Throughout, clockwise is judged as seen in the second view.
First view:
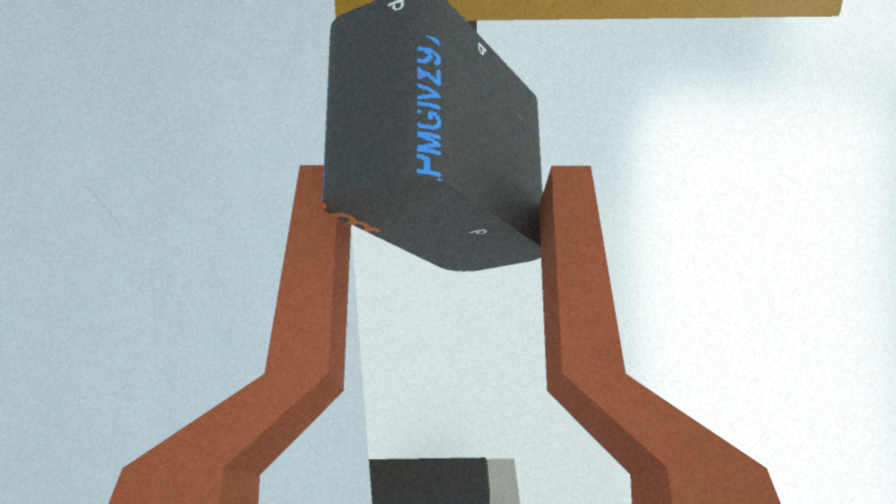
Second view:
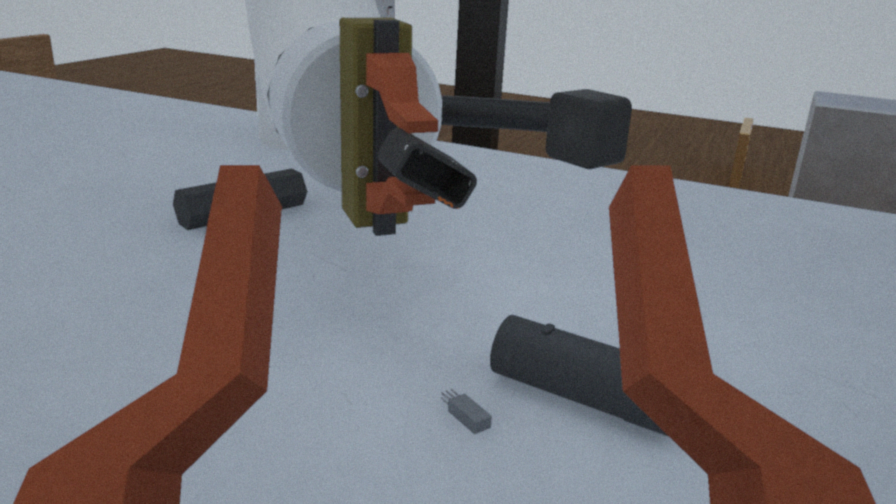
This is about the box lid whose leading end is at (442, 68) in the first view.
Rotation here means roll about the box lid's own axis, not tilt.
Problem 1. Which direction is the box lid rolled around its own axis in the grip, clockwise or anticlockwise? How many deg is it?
clockwise, 31°
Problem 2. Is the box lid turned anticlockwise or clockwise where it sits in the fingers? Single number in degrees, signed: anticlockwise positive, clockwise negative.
-31
